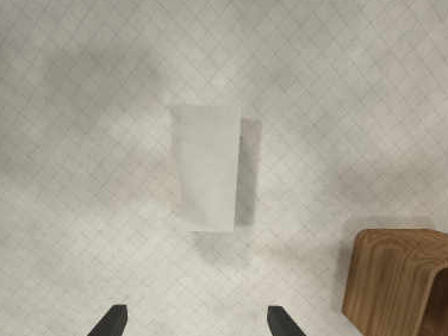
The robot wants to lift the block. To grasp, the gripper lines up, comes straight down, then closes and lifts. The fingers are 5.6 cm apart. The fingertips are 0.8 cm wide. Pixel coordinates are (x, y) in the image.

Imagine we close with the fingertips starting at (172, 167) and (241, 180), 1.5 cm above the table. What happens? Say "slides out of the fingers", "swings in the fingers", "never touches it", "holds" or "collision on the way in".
holds
